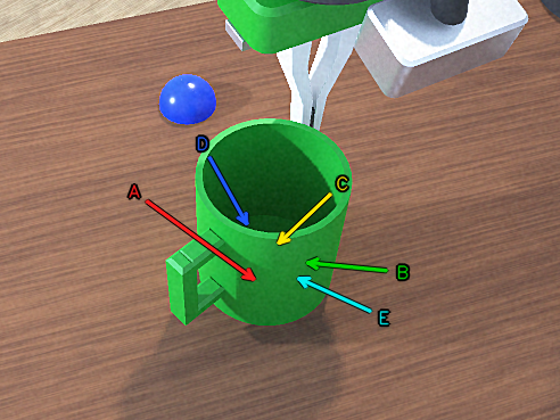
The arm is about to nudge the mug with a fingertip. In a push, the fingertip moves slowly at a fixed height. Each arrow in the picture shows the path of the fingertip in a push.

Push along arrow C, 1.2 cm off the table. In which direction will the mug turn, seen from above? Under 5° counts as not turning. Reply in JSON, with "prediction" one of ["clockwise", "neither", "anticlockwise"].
{"prediction": "neither"}
